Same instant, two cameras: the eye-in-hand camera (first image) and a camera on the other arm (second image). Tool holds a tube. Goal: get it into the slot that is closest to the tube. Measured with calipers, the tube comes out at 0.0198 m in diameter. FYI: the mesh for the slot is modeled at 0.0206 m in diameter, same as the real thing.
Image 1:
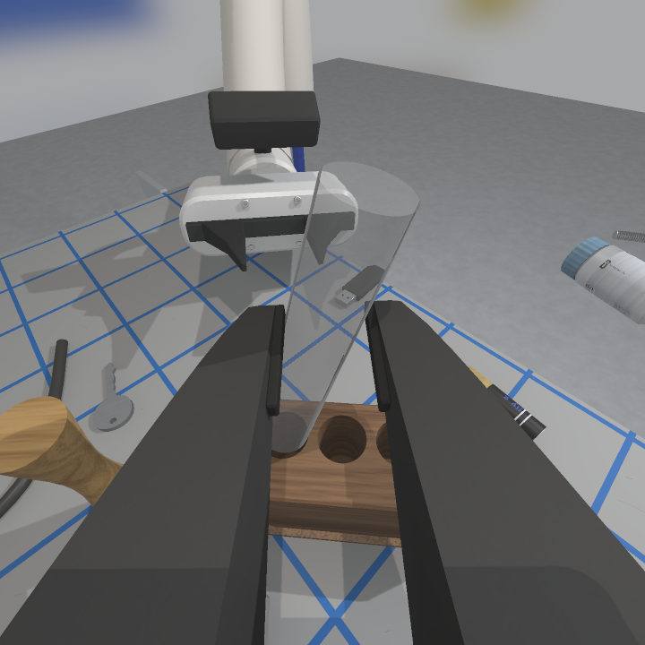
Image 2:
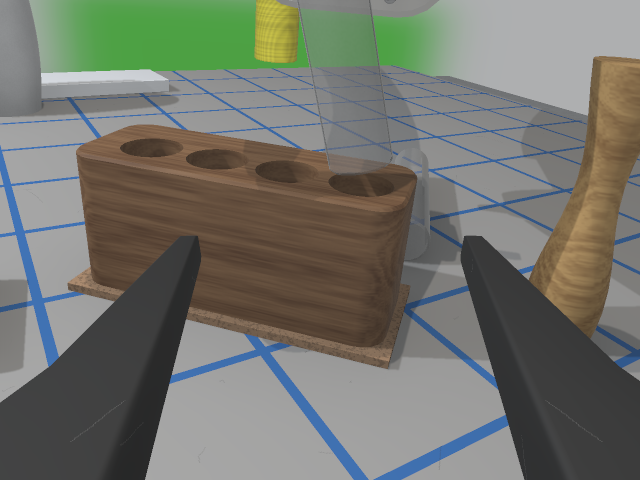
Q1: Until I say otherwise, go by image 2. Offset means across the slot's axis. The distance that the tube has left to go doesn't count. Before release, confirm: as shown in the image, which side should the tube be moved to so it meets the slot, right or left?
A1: Right

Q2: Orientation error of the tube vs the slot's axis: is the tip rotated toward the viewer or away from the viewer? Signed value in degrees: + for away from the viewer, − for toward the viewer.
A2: -1

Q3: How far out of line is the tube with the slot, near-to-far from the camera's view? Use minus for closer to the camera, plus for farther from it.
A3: +1 mm

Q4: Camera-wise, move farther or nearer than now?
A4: Nearer

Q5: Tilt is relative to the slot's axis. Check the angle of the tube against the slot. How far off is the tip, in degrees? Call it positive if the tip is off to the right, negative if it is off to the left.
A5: +15°

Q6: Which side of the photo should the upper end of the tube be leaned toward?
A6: The right.

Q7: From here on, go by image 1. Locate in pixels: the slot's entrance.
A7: [284, 434]

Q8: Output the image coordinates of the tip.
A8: [284, 429]

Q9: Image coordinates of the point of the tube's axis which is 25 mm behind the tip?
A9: [295, 399]

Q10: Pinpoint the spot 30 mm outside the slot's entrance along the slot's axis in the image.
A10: [274, 398]

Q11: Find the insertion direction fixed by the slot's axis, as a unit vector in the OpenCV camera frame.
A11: [0.04, 0.67, 0.74]

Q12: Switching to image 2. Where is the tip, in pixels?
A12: [361, 165]

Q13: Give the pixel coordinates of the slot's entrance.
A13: [361, 184]

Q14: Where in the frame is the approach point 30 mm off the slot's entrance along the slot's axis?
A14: [372, 86]

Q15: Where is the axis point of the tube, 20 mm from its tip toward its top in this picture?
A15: [350, 100]

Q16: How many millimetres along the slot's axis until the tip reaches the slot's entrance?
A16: 6 mm

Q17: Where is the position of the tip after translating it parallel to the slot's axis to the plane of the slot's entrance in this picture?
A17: [359, 182]

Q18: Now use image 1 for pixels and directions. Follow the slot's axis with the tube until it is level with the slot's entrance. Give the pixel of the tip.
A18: [285, 435]

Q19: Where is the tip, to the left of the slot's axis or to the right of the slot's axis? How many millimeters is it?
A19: 0 mm
